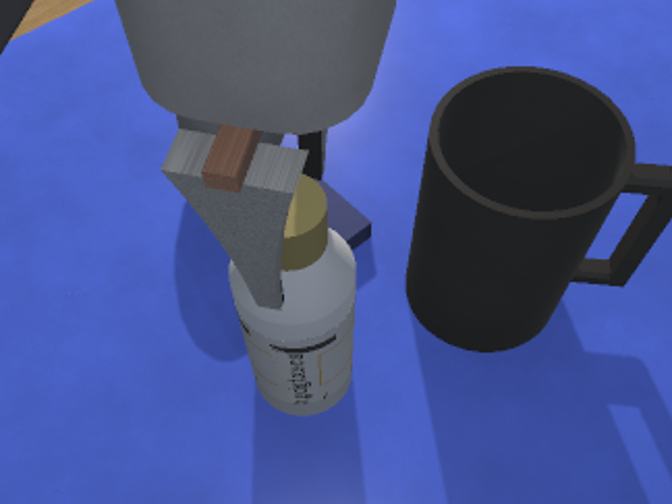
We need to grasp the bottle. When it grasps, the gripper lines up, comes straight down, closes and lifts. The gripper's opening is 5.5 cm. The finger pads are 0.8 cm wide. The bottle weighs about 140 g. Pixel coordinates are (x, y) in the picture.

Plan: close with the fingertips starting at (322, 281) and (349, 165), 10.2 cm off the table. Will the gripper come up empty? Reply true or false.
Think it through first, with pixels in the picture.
Way in: clear.
The fingers overlap it by 2.3 cm from their tips.
They only catch its edge, so the first finger pushes it aside.
Answer: true
